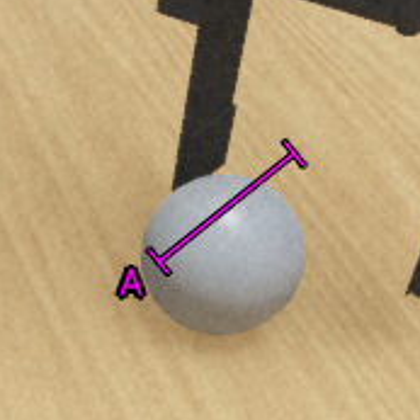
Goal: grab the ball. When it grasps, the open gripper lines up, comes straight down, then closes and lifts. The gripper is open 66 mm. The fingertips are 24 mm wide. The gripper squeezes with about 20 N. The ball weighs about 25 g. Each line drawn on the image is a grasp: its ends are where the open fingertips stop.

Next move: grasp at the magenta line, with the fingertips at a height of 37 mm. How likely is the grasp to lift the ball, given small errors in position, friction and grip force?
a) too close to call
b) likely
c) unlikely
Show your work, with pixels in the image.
Open fingertips: [158, 261] and [294, 153]
Way in: clear.
The fingers overlap it by 6 mm from their tips.
They meet a corner or a slope.
That's too steep for friction to hold.
Answer: c
